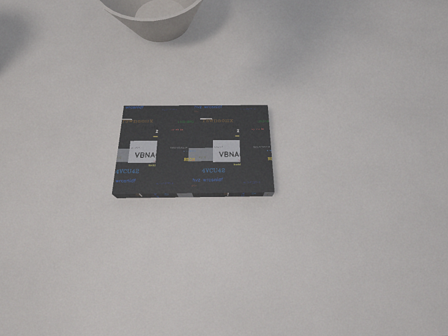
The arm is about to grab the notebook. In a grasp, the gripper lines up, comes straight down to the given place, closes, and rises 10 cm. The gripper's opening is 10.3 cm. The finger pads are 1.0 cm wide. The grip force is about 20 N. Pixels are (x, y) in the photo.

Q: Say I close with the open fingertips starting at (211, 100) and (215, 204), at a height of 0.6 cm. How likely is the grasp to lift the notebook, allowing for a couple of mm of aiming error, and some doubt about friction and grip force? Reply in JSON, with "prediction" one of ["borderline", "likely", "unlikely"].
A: {"prediction": "likely"}
